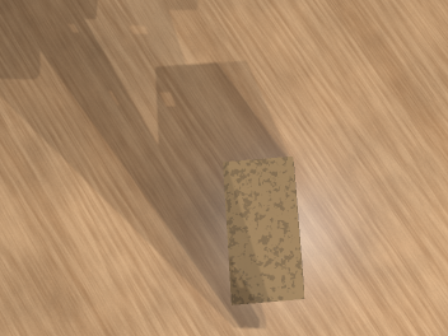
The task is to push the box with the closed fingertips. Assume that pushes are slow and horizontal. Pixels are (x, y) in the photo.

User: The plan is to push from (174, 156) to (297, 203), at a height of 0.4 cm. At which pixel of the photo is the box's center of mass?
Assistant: (266, 229)

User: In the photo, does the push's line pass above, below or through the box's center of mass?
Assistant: Above it

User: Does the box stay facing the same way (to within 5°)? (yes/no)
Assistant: no
